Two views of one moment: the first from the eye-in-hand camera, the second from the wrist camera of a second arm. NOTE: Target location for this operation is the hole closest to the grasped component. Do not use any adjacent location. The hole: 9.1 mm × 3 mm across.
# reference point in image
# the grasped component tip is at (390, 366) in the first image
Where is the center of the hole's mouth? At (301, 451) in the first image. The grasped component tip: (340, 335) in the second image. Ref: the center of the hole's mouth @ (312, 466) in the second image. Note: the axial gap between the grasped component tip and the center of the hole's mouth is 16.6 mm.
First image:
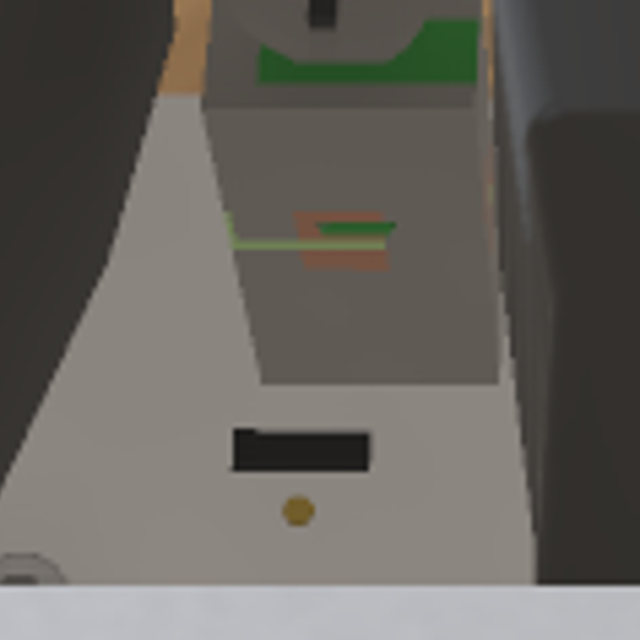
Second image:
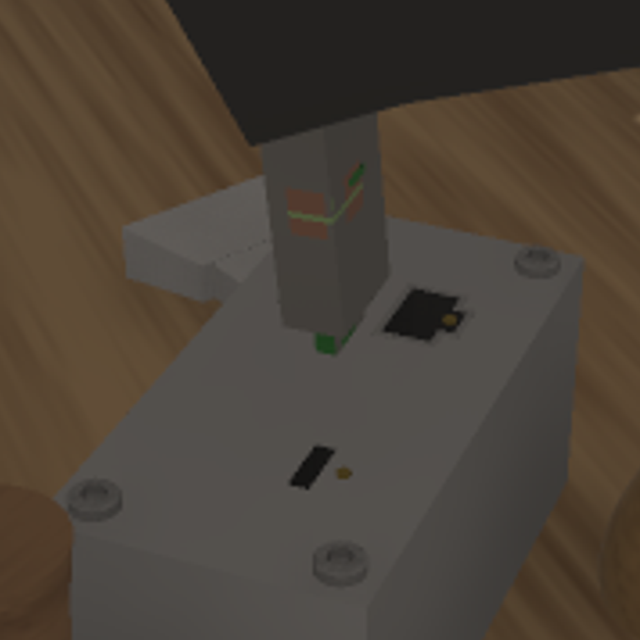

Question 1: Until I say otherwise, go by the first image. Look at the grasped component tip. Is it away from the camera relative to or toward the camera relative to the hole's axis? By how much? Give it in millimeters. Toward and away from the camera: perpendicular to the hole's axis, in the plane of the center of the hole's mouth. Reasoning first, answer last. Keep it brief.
The first image: tip at (390, 366), hole at (301, 451)
The second image: tip at (340, 335), hole at (312, 466)
Let g be the gap along the axis, d the offset away from the first image's camera, and s the offset to the right in the first image
s ≈ 6.0 mm
In the first image it looks 4.5 mm out along the axis: 0.4 g + 0.92 d - 0.03 s = 4.5
In the second image it looks 16.2 mm out along the axis: 0.8 g + 0.19 d + 0.57 s = 16.2
Solving: g = 16.5 mm, d = -2.1 mm
Answer: Toward, 2.1 mm

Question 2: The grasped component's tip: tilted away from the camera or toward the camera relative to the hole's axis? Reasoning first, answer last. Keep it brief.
Tip at (390, 366)
30 mm back along its center line: (351, 99)
If it were straight, that would be at (382, 128)
The difference has a component of 31.7 px away from the camera
At about 16.28 px/mm, that's 31.7 / 16.28 = 1.9 mm
Its top leans asin(1.9 / 30) = 4° that way, so its tip points toward the camera
Answer: Toward

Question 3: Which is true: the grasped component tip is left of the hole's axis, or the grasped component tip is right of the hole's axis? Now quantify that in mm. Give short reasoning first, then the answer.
Tip at (390, 366), hole at (301, 451)
Gap along the axis ≈ 16.6 mm
Pushed straight in, it lands at (394, 472)
Its miss has a component of 90.6 px right
Scale that way ≈ 15.22 px/mm
Offset = 90.6 / 15.22 = 6.0 mm
Answer: Right, 6.0 mm

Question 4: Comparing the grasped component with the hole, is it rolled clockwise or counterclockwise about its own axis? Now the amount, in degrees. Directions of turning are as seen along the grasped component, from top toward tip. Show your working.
Across its tip, its midline runs from (322, 366) to (458, 366)
Matched to the hole, that would run from (322, 367) to (458, 365)
So it's rolled about 1° clockwise
Answer: Clockwise, 1 degree

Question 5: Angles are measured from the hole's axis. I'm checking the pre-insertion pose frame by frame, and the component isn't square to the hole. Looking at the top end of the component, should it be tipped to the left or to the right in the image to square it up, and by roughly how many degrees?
To the right, about 3°
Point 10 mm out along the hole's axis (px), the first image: (295, 388)
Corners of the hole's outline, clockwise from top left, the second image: (315, 444), (337, 449), (308, 489), (286, 484)
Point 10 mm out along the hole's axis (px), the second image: (311, 402)
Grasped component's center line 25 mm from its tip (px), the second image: (322, 159)
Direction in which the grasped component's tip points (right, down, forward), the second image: [0.05, 0.78, 0.62]
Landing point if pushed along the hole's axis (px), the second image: (341, 442)
